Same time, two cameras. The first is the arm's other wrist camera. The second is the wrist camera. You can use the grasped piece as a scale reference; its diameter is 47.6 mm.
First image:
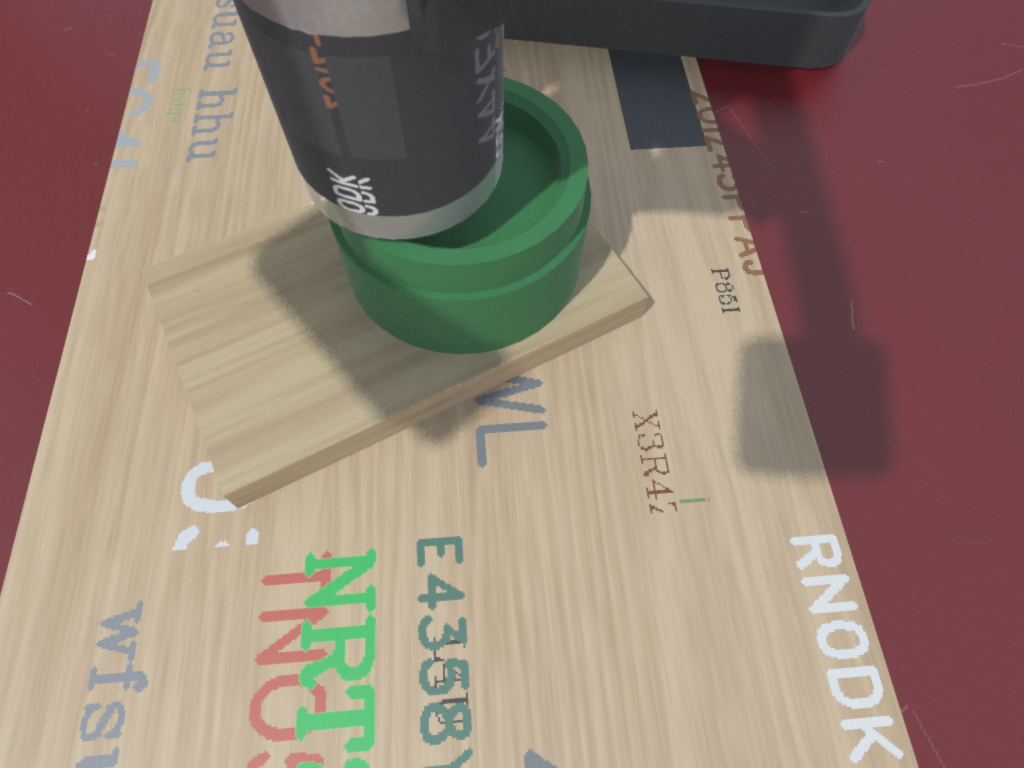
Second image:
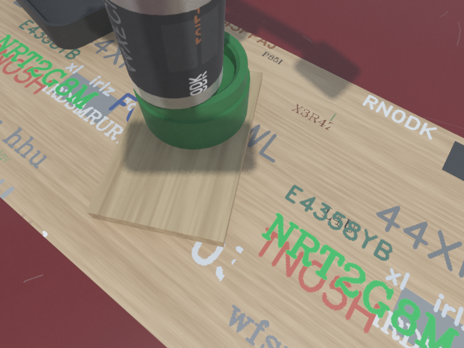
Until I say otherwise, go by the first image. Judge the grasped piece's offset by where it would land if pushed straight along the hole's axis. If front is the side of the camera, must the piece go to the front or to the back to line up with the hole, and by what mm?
To the back, 1.7 mm.
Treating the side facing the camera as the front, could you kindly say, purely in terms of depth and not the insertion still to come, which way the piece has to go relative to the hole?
Toward the back
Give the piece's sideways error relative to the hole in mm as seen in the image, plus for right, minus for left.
-13.1 mm
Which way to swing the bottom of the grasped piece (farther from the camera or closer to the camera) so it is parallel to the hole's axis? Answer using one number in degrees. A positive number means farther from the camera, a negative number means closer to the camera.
-3
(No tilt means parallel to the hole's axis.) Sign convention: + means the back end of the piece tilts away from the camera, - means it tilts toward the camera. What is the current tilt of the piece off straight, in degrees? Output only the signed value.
-3
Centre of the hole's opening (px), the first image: [457, 159]
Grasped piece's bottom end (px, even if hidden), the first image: [403, 162]
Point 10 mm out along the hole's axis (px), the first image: [455, 126]
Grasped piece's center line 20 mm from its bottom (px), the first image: [391, 95]
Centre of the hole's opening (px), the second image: [189, 62]
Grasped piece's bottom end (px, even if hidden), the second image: [177, 74]
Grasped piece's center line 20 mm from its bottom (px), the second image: [172, 43]
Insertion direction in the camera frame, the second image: [-0.01, 0.46, 0.89]
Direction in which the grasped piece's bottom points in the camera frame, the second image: [-0.05, 0.43, 0.90]
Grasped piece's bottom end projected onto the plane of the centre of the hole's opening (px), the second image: [178, 78]
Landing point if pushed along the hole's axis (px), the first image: [404, 169]
